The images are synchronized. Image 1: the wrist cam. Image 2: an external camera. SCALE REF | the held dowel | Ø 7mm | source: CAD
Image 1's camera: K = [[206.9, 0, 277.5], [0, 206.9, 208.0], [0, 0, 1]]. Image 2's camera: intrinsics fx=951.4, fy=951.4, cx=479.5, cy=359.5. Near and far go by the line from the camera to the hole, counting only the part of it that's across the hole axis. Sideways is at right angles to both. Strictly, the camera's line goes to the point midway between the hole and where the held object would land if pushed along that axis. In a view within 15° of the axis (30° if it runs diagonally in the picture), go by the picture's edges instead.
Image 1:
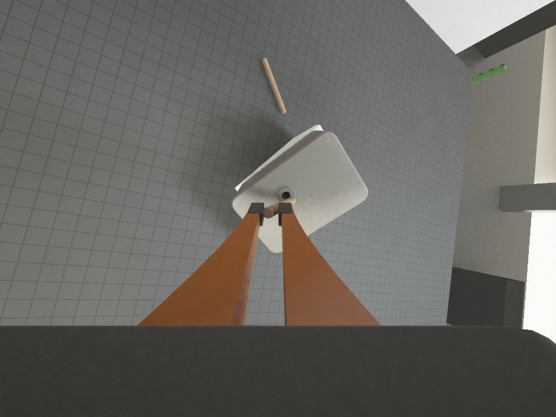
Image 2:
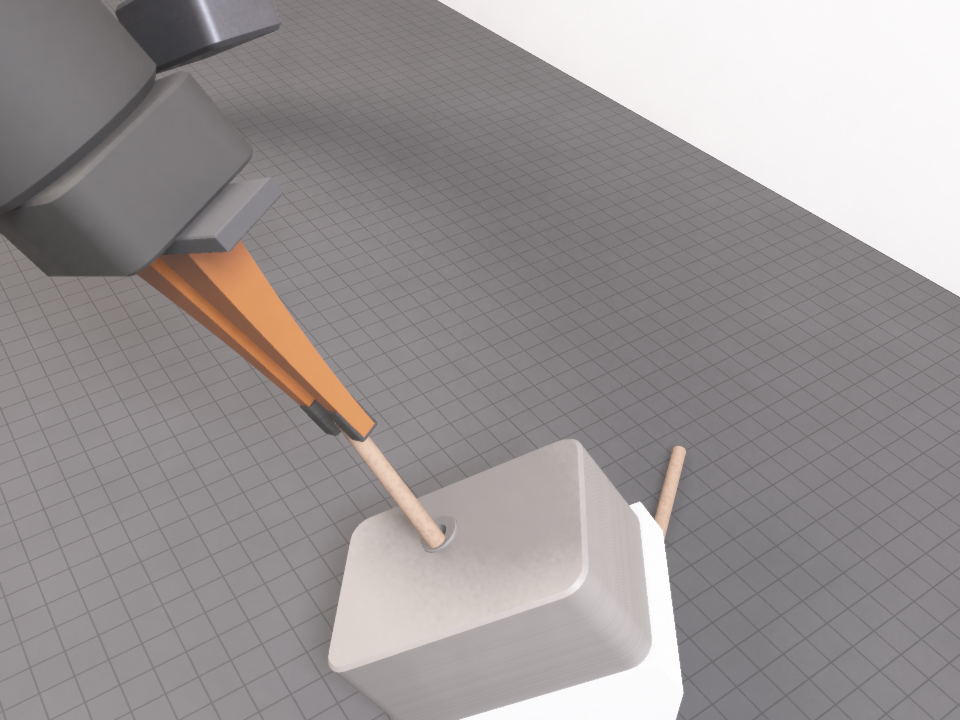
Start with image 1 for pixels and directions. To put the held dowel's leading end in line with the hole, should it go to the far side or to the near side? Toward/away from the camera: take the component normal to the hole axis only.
Near side

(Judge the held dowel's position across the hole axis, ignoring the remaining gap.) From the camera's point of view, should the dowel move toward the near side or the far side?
Toward the near side.

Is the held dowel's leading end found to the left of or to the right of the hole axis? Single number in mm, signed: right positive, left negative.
4.8

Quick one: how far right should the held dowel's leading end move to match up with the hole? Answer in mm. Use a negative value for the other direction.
-4.8

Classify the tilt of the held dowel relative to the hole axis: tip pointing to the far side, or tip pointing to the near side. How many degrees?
16° to the far side

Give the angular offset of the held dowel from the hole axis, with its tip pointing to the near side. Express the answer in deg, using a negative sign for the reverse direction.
-16

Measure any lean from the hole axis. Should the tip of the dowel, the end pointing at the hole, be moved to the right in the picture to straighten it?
No

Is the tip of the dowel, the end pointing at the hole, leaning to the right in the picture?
Yes
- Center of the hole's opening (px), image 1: (286, 195)
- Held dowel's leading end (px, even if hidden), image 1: (292, 200)
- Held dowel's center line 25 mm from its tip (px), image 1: (285, 204)
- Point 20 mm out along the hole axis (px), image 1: (287, 203)
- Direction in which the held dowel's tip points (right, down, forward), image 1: [0.29, -0.15, 0.95]
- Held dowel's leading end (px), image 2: (439, 543)
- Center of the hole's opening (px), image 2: (438, 532)
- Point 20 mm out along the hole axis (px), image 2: (408, 502)
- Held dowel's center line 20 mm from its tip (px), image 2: (407, 502)
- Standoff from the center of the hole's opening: 1.1 mm
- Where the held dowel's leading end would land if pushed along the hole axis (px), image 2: (440, 545)
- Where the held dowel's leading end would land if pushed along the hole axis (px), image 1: (292, 200)
